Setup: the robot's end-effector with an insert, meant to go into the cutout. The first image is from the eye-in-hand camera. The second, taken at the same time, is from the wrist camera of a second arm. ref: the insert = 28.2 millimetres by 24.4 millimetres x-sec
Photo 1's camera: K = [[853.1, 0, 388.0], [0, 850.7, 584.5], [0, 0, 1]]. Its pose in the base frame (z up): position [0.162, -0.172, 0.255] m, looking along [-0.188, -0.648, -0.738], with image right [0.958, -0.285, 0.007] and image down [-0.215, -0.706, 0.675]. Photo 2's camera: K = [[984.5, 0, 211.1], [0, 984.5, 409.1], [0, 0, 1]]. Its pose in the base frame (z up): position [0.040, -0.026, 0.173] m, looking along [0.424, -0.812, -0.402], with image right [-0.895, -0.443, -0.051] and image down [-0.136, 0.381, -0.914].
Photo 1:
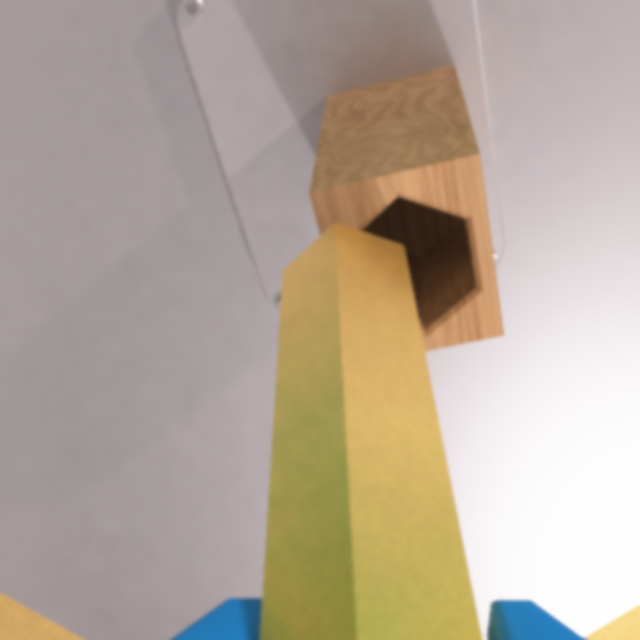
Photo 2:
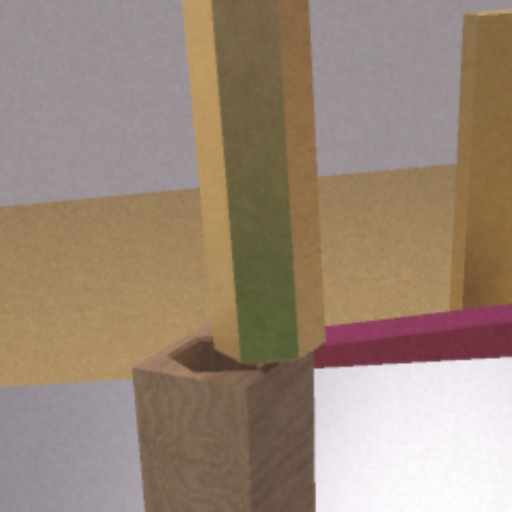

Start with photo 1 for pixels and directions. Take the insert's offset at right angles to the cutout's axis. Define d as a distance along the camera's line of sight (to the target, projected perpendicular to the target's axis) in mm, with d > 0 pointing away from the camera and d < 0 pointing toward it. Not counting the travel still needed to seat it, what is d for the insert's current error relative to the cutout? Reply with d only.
3
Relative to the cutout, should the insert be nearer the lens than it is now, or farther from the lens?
Nearer
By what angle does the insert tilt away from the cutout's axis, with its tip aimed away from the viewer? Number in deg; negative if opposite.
0
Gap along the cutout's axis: 3 mm
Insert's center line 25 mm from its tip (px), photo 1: (354, 347)
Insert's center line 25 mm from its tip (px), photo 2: (263, 251)
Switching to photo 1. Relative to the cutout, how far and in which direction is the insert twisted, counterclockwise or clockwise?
It's twisted 2° clockwise.
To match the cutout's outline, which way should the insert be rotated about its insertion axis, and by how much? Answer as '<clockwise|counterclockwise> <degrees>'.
counterclockwise 2
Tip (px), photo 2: (270, 349)
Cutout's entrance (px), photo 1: (412, 268)
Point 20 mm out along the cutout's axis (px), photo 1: (415, 311)
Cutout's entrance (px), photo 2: (225, 352)
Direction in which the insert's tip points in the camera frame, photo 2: [0.09, 0.93, 0.36]
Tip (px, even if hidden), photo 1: (349, 289)
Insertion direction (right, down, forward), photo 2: [0.05, 0.91, 0.40]
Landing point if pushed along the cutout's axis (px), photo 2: (270, 359)
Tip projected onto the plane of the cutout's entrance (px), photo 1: (350, 283)
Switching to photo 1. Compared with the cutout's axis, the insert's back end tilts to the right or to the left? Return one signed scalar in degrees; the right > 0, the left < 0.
3
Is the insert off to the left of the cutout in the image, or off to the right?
It's off to the left.
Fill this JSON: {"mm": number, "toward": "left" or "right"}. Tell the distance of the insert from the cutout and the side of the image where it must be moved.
{"mm": 13, "toward": "right"}
